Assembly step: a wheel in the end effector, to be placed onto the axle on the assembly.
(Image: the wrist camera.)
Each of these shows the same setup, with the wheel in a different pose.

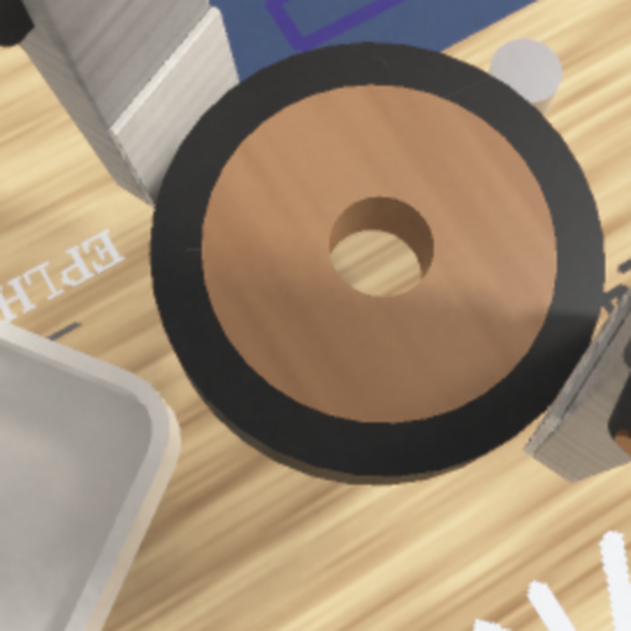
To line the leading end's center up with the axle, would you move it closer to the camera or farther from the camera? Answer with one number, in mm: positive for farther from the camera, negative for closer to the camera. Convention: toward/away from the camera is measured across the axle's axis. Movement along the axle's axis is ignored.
32.8
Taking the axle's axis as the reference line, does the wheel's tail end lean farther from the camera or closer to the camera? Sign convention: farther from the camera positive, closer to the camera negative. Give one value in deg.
-0.2

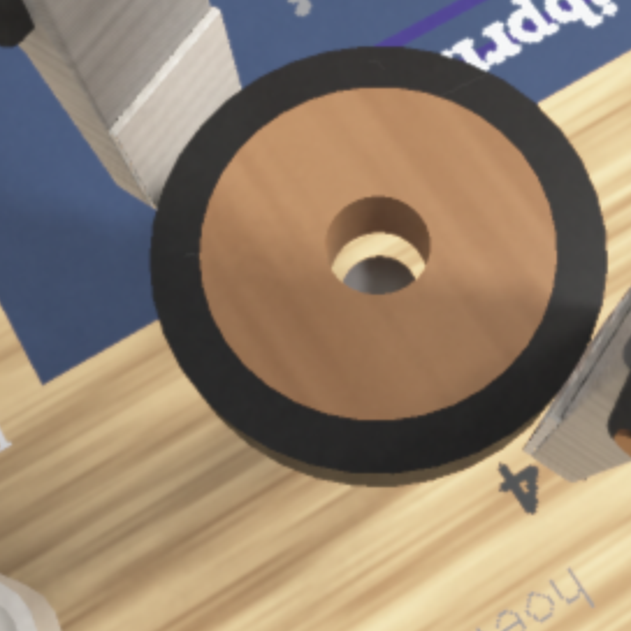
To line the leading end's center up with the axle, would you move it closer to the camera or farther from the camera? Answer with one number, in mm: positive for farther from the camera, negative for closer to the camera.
-0.4
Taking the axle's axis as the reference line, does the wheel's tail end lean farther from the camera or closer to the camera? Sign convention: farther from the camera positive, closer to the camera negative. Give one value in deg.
0.2

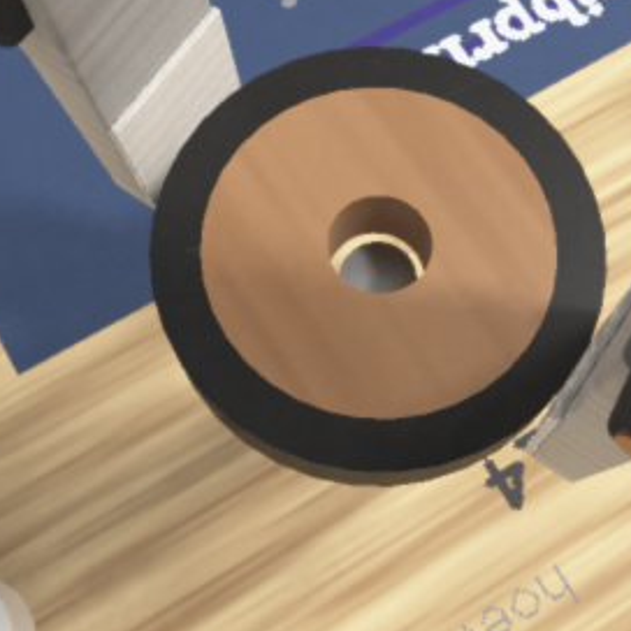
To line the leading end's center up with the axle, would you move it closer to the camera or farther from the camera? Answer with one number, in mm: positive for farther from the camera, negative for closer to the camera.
0.7
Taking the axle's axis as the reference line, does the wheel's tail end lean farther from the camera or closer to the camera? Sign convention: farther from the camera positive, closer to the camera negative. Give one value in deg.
0.2

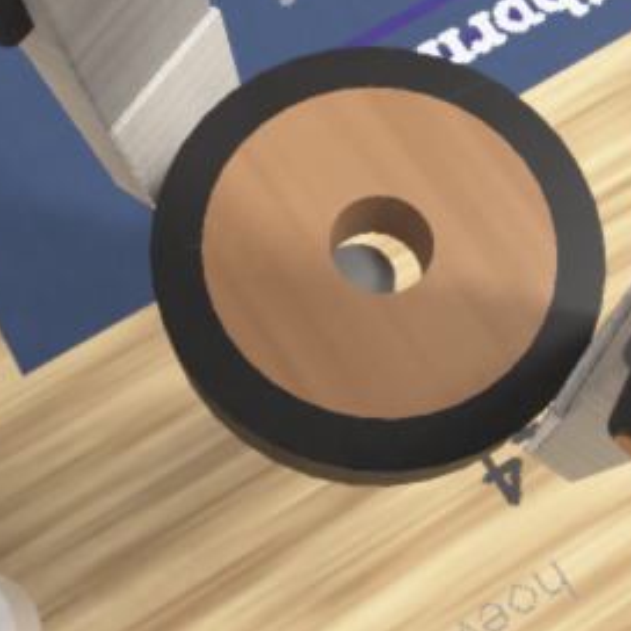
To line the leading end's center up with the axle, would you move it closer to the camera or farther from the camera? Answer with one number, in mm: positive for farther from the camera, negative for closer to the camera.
0.7
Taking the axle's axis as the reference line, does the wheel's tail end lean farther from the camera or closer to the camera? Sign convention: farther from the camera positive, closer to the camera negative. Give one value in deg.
0.8

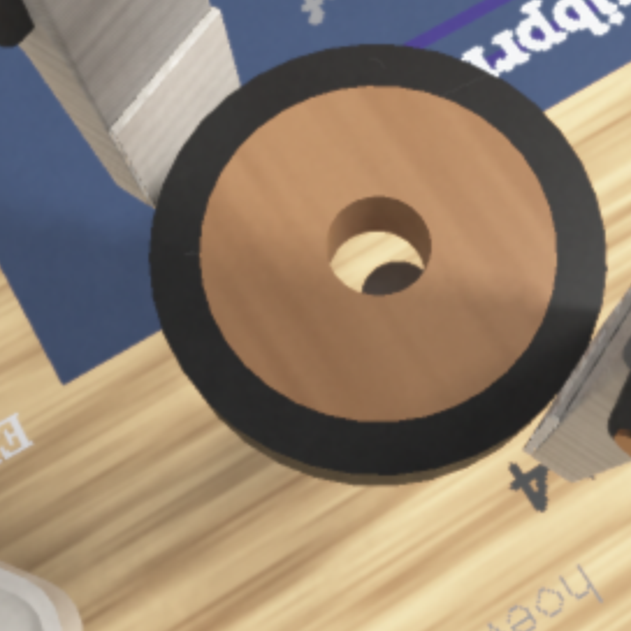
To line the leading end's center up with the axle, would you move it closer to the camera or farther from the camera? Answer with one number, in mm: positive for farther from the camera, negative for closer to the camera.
0.3
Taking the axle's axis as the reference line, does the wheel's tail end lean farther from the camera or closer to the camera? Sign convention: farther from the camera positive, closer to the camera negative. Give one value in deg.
-1.0

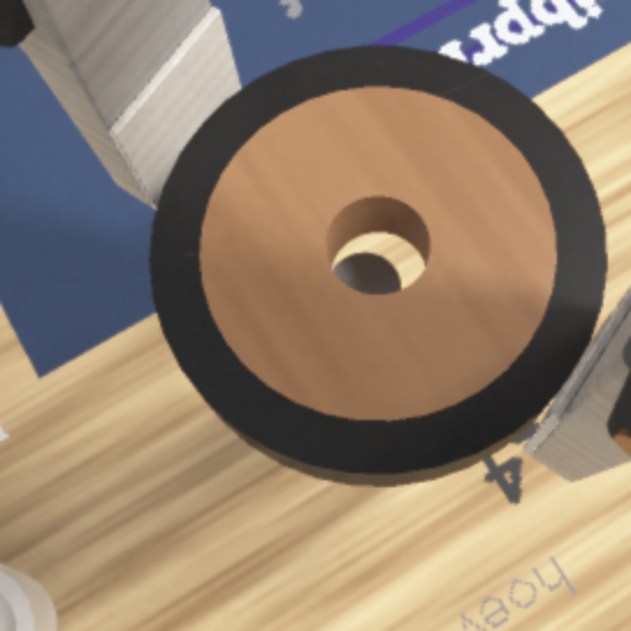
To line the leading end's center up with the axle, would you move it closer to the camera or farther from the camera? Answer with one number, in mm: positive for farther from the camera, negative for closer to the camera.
1.5
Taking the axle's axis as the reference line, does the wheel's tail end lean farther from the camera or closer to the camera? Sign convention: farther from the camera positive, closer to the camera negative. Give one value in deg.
0.0

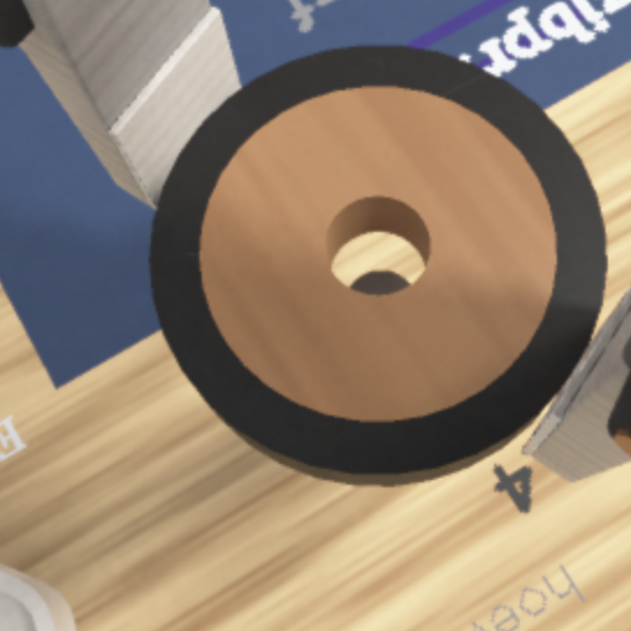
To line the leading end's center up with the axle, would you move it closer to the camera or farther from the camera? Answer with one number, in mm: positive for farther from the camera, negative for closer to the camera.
0.2
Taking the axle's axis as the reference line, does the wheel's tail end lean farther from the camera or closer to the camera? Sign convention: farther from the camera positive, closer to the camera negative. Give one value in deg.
-0.3

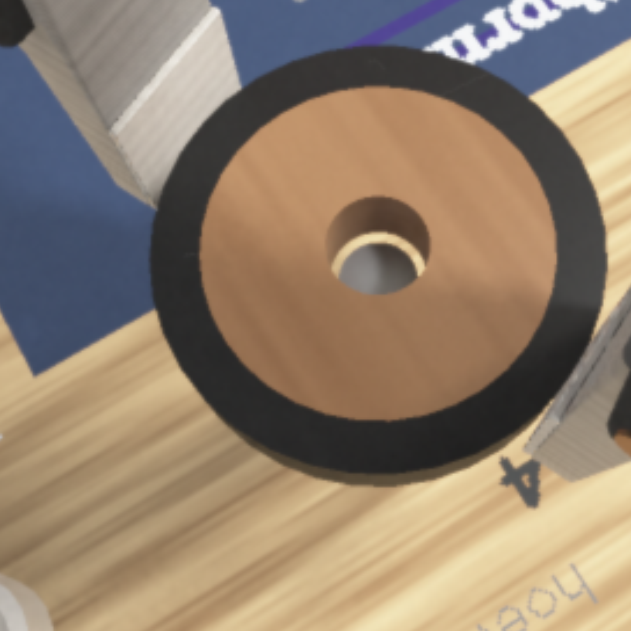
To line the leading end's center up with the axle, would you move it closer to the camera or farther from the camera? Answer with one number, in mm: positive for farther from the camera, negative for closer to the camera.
0.0
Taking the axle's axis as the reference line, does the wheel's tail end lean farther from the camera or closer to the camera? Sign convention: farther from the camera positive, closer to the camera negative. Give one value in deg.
0.0
